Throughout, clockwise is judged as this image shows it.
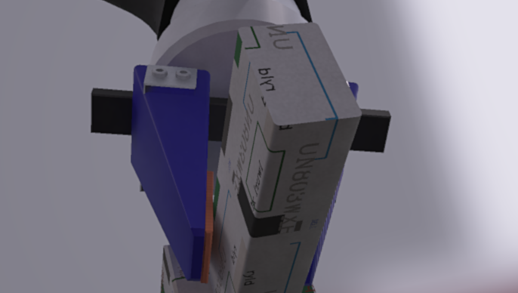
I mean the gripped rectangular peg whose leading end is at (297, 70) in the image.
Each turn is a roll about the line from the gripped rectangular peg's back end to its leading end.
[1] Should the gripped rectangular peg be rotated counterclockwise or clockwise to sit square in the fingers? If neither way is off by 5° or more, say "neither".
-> Clockwise
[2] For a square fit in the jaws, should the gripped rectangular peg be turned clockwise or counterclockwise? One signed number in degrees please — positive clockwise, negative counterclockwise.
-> +15
